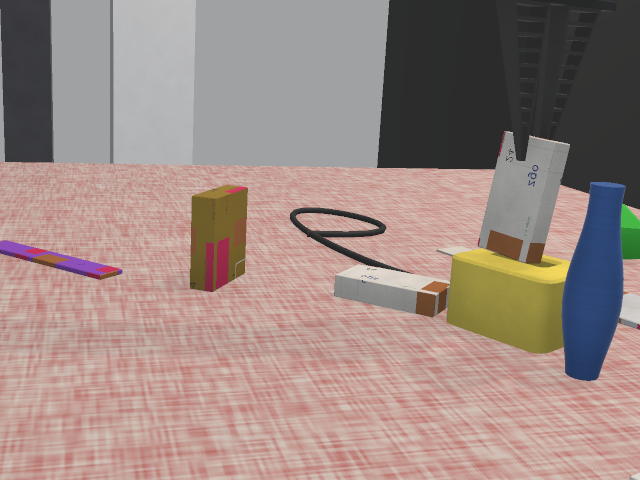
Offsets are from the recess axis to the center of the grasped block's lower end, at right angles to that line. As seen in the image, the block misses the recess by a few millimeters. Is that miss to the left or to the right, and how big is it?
To the left, 10 mm
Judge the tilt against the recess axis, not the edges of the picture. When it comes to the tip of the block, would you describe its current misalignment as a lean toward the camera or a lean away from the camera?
Toward
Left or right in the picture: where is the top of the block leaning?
Right
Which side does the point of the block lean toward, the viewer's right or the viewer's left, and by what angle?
The viewer's left, 7°
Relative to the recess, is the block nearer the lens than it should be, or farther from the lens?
Nearer
